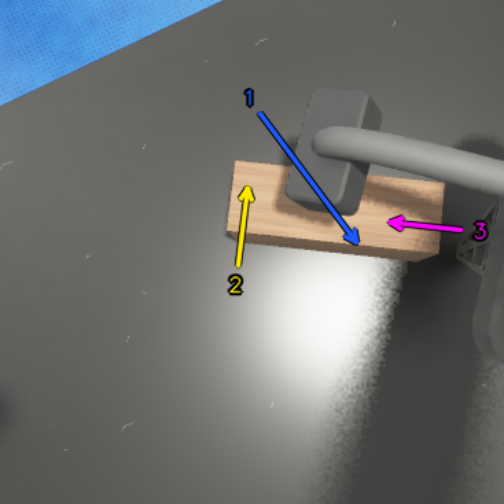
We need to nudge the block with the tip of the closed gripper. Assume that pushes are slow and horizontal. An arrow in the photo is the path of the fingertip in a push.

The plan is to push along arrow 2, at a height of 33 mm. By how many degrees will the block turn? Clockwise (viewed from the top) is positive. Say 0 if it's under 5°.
27
